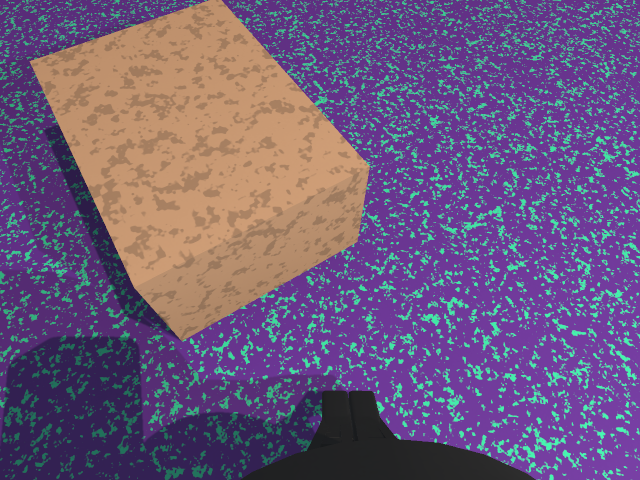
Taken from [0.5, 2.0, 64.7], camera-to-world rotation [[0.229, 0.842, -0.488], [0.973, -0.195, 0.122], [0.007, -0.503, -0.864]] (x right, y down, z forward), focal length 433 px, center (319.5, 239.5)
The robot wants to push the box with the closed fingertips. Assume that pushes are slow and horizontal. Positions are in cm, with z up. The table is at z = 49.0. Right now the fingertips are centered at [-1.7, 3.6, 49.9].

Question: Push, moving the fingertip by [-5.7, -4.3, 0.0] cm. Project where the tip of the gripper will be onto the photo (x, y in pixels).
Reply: [199, 275]

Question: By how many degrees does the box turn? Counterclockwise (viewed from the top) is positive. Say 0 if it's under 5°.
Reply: -13

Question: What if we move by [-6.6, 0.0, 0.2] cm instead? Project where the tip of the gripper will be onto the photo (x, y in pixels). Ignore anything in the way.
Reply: [304, 232]

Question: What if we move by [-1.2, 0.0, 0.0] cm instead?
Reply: [338, 365]

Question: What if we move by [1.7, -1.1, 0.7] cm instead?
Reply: [326, 469]
